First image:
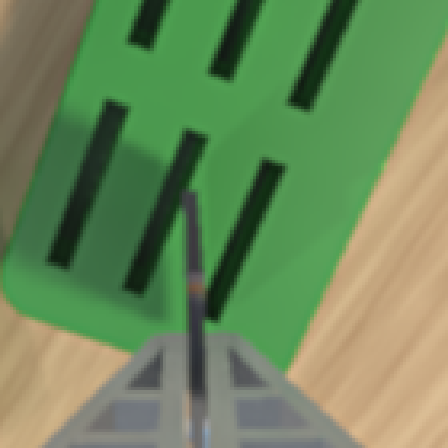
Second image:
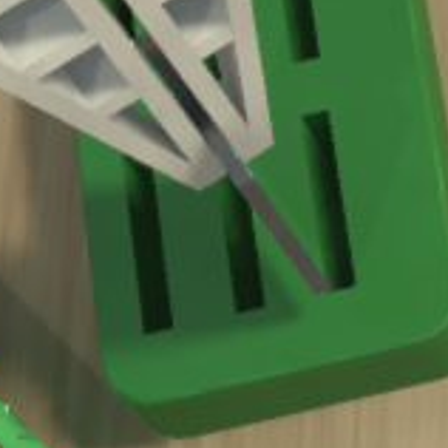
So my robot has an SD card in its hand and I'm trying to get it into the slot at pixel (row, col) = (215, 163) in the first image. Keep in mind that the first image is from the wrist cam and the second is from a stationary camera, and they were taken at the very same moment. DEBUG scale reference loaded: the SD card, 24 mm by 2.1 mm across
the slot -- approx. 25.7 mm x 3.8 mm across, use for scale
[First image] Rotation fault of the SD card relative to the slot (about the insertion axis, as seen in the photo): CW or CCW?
CCW
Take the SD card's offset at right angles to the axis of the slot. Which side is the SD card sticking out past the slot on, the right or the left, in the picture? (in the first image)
right
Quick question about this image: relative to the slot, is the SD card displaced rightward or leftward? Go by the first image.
It's displaced rightward.
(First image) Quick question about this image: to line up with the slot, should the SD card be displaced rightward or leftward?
It should be displaced leftward.
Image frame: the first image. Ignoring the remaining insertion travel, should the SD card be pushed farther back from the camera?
No.
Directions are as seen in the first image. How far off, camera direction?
6.4 mm too far from the camera.
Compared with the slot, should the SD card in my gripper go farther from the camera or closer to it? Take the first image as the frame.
It should go closer to the camera.
